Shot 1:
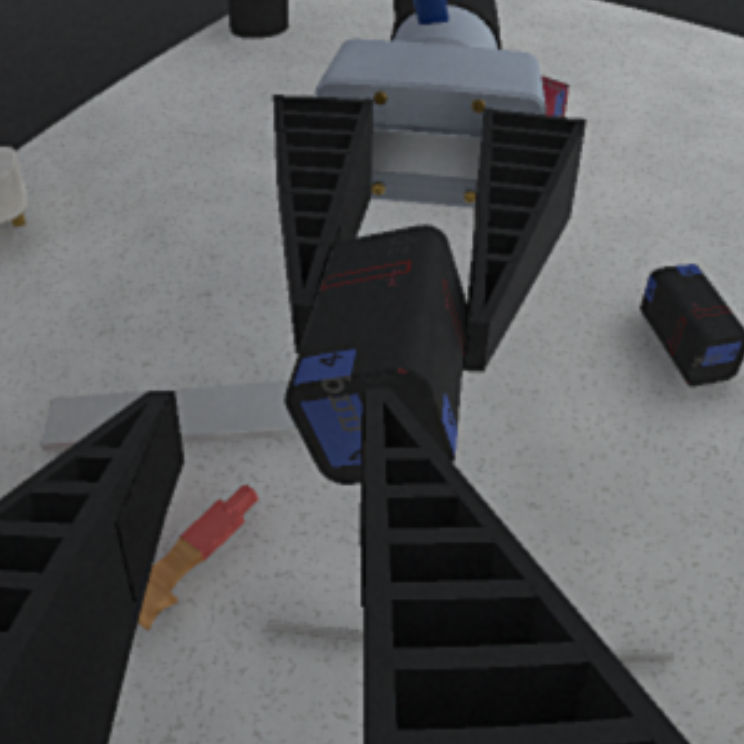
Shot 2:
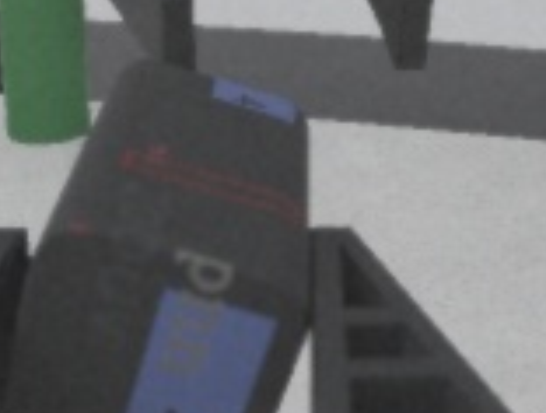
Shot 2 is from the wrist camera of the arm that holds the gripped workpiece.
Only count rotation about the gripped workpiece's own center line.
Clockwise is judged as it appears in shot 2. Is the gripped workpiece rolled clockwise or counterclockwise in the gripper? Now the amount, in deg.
19° clockwise
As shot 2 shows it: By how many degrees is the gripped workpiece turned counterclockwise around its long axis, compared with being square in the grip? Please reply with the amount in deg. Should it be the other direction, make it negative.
-19
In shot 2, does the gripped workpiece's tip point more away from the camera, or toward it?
Away
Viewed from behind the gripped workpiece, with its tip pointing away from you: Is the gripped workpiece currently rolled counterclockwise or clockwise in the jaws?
Clockwise
